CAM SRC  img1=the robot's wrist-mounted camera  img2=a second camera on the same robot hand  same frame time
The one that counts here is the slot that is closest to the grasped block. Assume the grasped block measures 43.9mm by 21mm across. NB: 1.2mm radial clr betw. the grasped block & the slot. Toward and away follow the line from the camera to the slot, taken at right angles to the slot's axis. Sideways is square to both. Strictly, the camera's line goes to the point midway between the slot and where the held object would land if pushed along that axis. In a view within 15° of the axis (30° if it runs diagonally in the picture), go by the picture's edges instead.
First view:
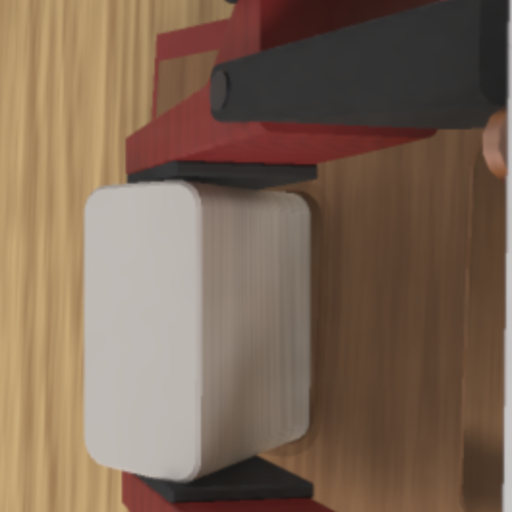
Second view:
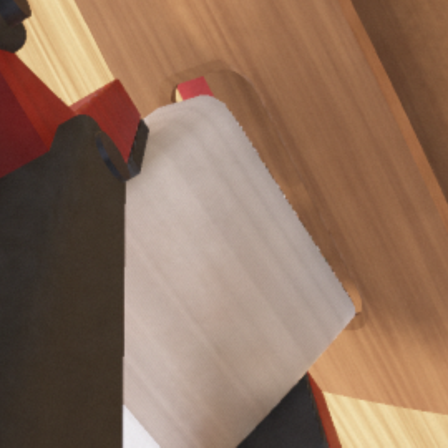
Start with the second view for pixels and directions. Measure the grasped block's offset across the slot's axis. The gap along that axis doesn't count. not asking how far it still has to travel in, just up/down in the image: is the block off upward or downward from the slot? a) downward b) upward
a
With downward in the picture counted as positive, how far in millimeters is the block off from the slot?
+1 mm
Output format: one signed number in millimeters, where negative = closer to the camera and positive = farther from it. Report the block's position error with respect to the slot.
-1
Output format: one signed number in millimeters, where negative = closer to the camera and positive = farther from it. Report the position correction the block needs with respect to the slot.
1
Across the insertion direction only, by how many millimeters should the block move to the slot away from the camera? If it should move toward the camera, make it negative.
+1 mm
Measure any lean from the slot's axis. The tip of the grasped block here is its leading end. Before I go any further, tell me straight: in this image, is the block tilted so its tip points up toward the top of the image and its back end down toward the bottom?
Yes
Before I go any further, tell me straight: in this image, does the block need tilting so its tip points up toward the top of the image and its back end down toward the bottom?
No
